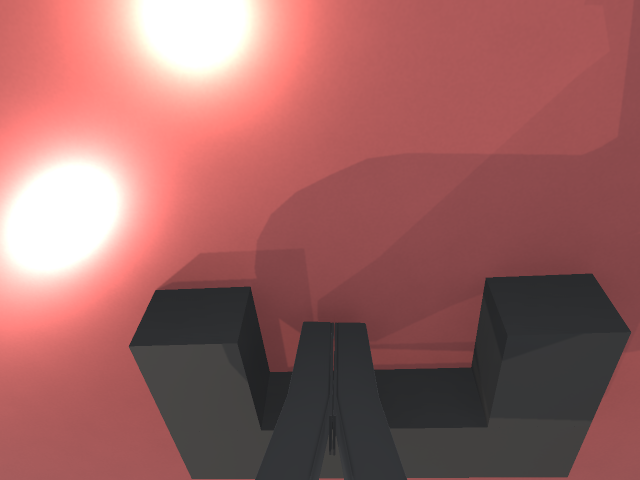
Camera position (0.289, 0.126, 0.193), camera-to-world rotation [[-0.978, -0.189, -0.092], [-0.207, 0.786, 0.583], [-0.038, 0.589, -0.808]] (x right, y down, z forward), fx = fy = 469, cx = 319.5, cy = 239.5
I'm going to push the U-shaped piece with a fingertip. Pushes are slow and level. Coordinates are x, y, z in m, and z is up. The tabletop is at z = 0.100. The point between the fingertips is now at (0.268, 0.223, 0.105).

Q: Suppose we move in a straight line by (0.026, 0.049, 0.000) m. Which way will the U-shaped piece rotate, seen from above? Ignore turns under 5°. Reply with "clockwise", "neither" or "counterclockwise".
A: counterclockwise
